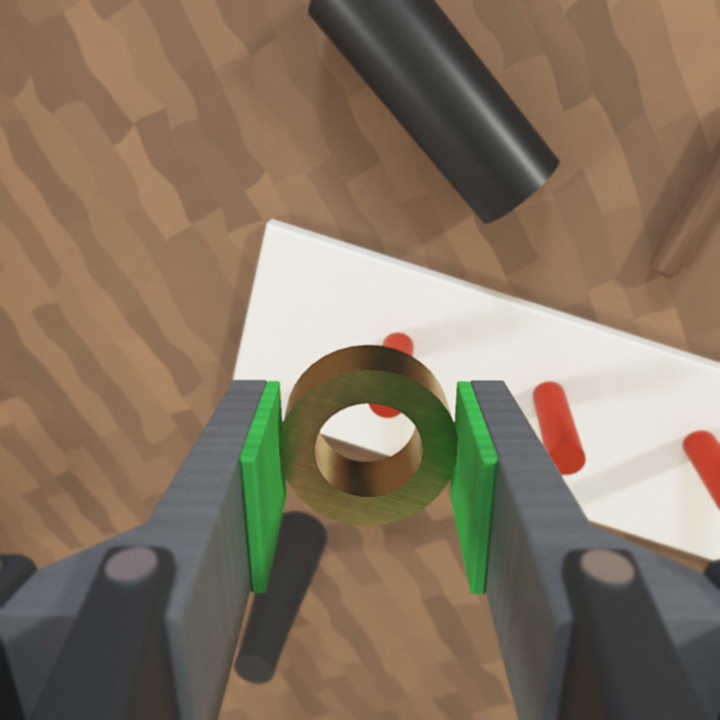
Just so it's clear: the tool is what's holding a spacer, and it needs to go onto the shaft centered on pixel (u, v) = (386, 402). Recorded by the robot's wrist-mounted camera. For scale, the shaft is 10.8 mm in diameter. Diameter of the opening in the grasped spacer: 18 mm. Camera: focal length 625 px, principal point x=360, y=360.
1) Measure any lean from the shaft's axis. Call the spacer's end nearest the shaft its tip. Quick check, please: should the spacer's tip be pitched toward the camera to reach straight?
Yes

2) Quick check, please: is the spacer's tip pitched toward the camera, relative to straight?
No

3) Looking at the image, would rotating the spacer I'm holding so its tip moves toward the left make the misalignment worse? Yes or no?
Yes

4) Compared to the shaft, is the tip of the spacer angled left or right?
Left.

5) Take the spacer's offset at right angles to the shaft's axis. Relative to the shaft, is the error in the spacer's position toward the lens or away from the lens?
Toward the lens
